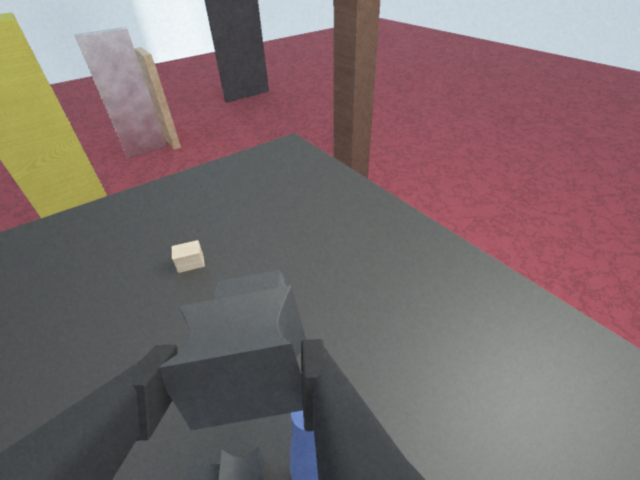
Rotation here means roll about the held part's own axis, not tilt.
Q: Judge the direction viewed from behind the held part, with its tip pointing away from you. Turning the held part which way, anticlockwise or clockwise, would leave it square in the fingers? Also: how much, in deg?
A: clockwise, 11 degrees
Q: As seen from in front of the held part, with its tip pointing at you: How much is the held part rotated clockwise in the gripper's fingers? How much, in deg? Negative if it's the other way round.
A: +11
